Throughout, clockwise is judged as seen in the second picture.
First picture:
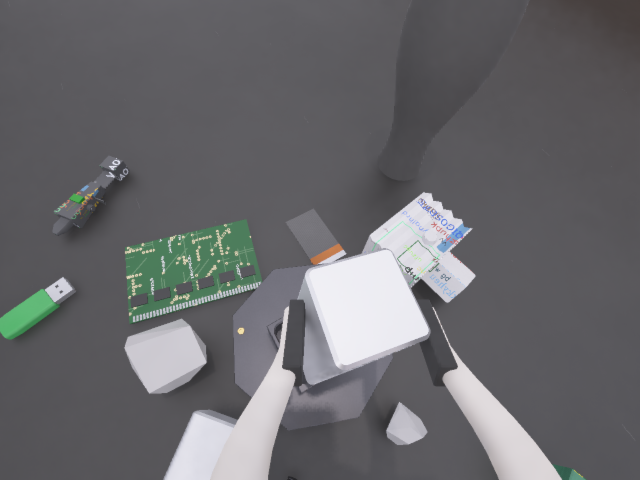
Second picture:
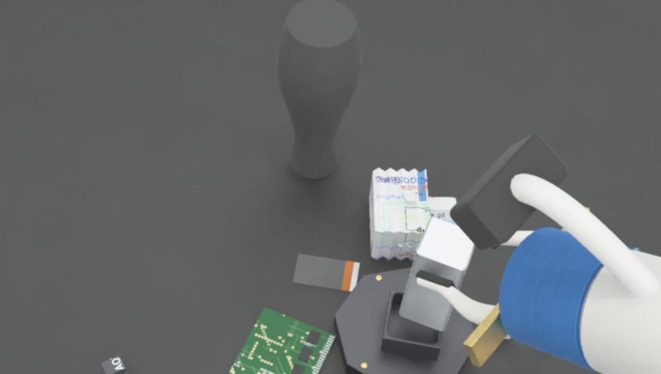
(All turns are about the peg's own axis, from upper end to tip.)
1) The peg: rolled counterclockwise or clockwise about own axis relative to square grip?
Counterclockwise
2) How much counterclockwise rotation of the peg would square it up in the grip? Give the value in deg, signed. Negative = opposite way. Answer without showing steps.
-20
